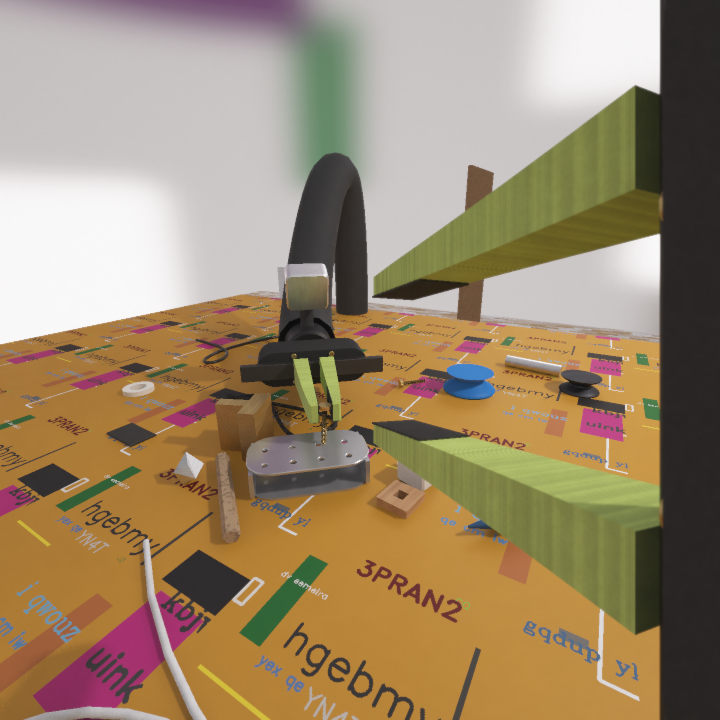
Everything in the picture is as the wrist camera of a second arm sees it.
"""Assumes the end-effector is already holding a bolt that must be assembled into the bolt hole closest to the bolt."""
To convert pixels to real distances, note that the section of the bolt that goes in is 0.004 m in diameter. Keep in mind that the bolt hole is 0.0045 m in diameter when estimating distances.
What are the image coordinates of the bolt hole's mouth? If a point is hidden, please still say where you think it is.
(318, 444)

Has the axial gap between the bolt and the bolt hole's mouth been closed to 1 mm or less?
yes

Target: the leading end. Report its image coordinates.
(323, 443)

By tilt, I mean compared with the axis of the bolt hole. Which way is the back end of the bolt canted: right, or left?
It's canted right.

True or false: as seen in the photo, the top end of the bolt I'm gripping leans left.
False

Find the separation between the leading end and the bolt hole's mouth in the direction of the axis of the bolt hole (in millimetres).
0.3 mm

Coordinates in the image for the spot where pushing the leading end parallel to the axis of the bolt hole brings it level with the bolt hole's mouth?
(323, 443)

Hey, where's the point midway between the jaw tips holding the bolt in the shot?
(325, 413)

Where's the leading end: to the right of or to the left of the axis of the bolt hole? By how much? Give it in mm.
right, 3.7 mm

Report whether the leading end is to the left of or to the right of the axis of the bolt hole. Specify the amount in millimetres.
right, 3.7 mm

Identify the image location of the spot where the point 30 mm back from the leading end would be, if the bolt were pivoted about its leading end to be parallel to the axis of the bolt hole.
(322, 405)

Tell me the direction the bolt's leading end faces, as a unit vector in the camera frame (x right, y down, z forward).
[-0.06, 0.96, 0.27]

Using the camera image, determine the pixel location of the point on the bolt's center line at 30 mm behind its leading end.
(324, 404)

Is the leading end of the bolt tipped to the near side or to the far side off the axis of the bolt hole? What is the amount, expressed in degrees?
near side, 3°

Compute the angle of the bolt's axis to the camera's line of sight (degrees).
62°

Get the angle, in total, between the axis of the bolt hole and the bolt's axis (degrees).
5°
